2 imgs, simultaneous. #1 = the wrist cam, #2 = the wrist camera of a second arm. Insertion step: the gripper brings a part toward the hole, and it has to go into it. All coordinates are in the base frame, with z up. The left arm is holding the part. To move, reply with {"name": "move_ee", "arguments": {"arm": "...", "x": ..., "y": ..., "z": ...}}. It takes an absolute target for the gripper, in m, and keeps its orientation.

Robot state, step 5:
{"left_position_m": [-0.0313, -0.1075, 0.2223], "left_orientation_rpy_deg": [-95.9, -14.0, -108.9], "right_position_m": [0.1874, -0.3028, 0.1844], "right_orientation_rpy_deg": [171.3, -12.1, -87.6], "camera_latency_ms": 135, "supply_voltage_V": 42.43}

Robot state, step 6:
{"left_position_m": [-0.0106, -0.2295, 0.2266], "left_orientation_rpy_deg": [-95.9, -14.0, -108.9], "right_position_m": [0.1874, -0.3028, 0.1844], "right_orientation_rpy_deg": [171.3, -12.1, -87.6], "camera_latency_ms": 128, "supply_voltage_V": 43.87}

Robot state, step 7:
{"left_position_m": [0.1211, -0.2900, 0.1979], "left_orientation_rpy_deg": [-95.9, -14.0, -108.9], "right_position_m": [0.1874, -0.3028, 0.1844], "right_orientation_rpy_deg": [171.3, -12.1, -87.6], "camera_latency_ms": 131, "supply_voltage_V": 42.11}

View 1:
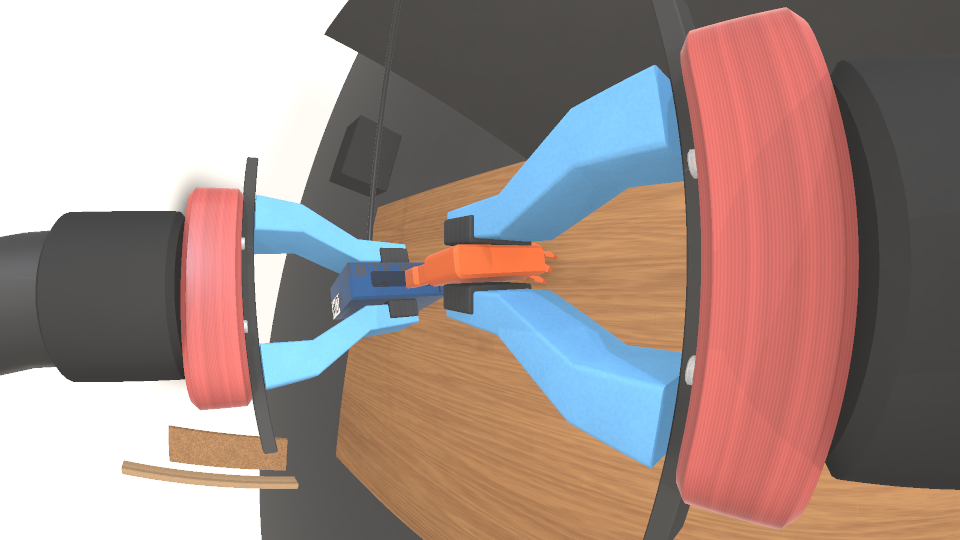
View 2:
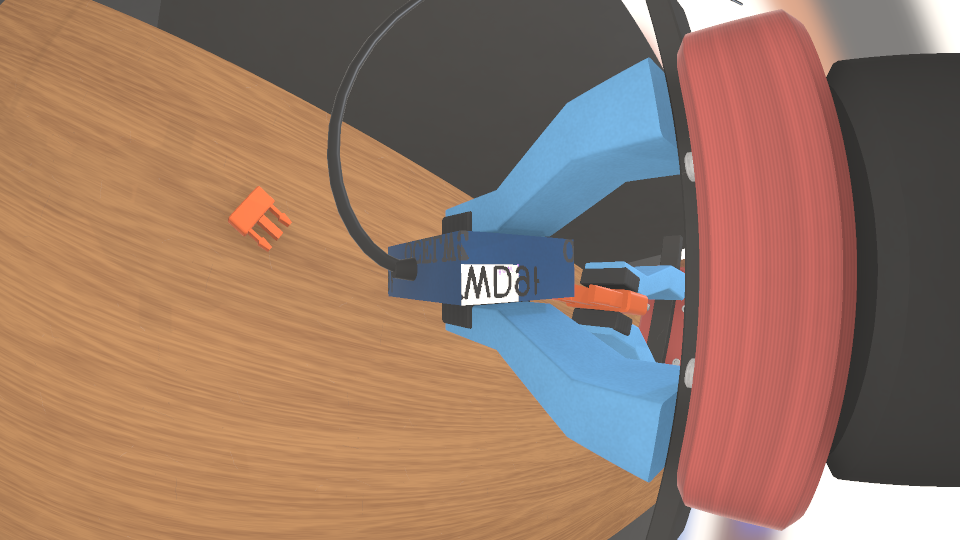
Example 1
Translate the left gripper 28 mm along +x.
{"name": "move_ee", "arguments": {"arm": "left", "x": 0.1491, "y": -0.2900, "z": 0.1979}}
